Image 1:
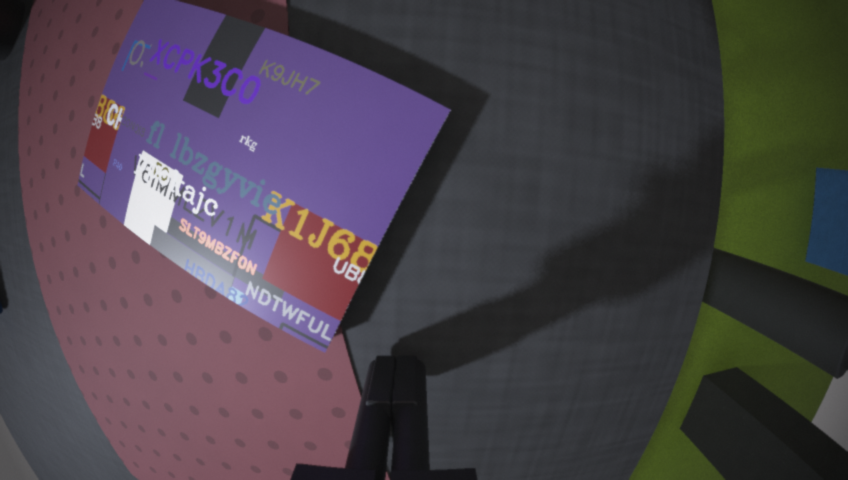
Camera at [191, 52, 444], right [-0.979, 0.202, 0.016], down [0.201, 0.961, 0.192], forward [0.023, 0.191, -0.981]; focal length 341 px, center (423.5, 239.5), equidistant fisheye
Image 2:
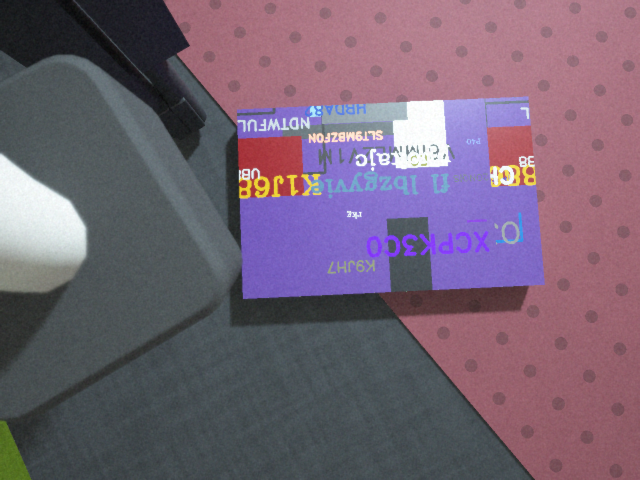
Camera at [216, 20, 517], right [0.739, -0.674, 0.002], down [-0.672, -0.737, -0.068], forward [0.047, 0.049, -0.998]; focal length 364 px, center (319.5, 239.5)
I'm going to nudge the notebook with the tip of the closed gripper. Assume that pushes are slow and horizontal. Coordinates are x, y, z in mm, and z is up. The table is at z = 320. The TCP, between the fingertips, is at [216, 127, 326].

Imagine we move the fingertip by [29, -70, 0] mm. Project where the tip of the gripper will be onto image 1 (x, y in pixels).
[278, 221]

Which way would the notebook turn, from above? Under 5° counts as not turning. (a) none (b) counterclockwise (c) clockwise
a
